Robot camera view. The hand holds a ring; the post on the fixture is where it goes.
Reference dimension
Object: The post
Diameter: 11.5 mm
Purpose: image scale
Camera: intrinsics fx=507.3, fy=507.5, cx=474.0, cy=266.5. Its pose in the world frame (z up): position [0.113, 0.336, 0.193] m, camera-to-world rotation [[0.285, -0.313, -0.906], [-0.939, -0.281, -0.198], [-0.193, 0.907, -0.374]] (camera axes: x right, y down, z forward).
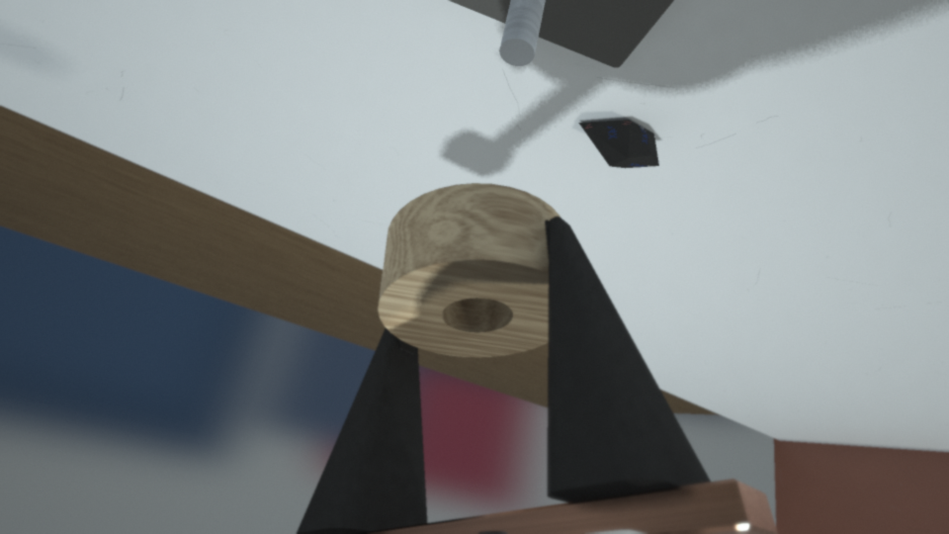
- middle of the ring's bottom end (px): (477, 244)
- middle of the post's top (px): (516, 52)
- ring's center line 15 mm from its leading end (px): (477, 292)
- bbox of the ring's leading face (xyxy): [387, 182, 567, 291]
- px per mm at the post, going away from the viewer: 2.4
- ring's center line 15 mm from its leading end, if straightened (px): (466, 296)
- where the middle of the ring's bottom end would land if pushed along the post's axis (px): (518, 52)
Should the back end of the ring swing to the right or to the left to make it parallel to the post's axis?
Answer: left
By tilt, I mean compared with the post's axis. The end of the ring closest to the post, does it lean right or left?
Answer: It leans left.
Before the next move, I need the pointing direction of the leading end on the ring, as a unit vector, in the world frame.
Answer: [-0.25, 0.12, -0.96]
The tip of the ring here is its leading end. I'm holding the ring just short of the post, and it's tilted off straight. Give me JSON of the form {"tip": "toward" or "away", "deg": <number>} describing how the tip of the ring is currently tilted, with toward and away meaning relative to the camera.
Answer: {"tip": "away", "deg": 13}
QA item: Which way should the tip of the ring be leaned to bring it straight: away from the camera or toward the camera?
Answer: The tip should be leaned 13° toward the camera.
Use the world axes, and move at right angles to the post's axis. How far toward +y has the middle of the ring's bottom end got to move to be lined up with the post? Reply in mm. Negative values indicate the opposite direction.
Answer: 0.4
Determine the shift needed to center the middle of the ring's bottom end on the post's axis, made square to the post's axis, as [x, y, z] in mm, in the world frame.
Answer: [-0.4, 0.4, 0.0]
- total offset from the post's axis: 0.6 mm
